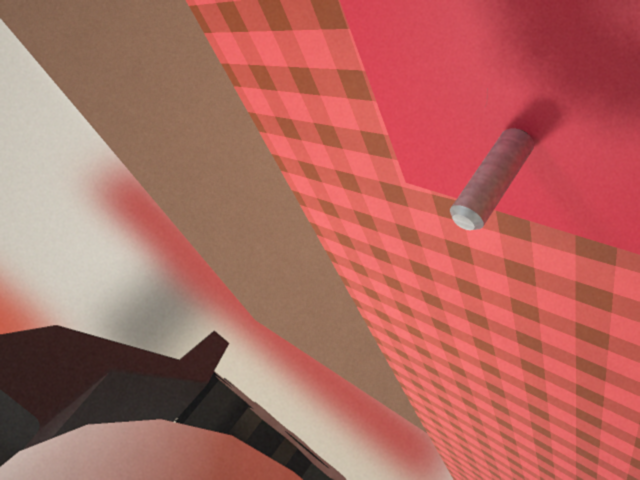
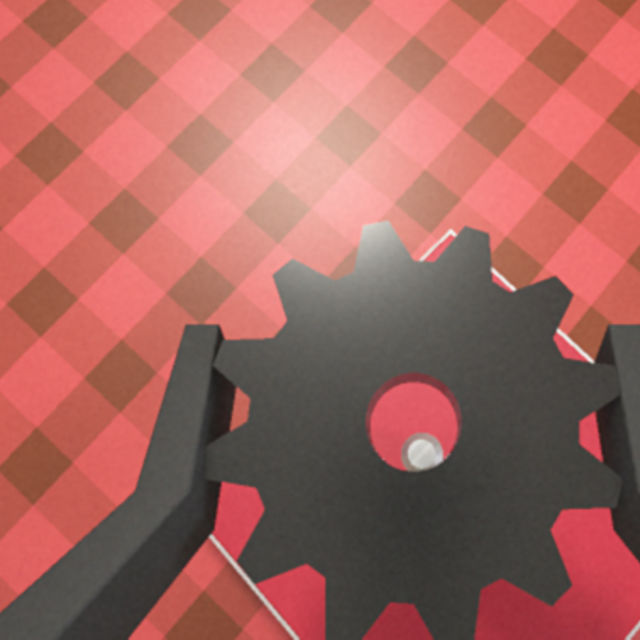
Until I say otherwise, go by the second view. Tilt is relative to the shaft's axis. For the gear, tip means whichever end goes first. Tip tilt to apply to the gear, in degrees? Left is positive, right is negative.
-2°

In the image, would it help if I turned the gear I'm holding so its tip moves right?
Yes

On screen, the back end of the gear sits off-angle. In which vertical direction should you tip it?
Up

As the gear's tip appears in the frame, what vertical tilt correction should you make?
Tip tilted down

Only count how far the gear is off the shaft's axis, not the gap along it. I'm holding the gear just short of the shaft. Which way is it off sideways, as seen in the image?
Right.

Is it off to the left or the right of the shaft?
right

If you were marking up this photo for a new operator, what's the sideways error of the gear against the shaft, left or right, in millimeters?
Right, 1.0 mm
